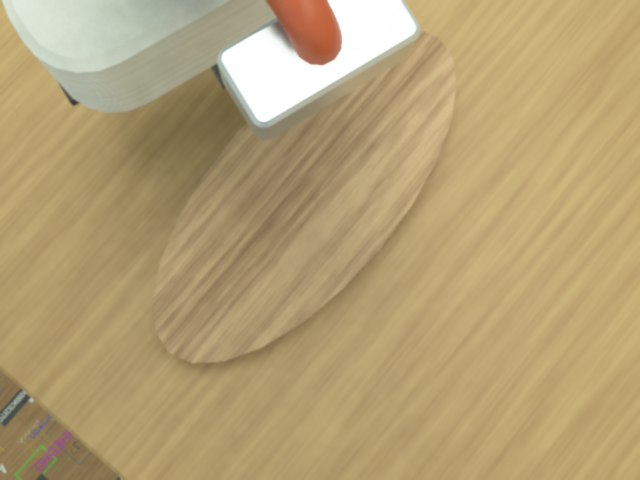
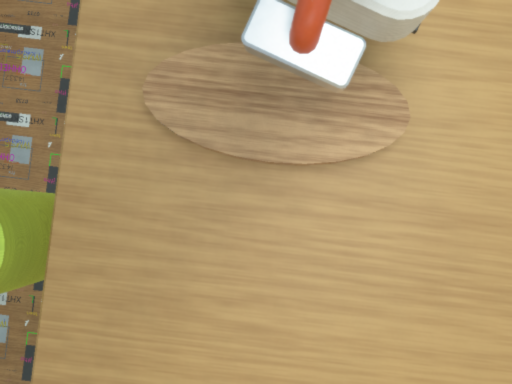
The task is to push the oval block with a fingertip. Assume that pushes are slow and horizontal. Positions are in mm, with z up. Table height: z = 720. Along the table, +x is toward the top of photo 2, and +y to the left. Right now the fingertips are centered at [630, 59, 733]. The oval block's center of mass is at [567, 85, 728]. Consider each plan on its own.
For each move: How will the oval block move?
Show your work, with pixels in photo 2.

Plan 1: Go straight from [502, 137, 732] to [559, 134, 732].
Center of mass: [275, 104]
Path: [205, 193] to [208, 114]
Looking along the push, its line passes 48 mm left of the center of mass.
Pushing on the left turns it clockwise.
Answer: It slides, and turns clockwise by about 15° (seen from above).

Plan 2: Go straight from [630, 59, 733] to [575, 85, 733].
Center of mass: [275, 104]
Path: [312, 16] to [277, 91]
Looking along the push, its line passes 3 mm right of the center of mass.
That leaves almost no lever to turn it.
Answer: It slides along with almost no turn.
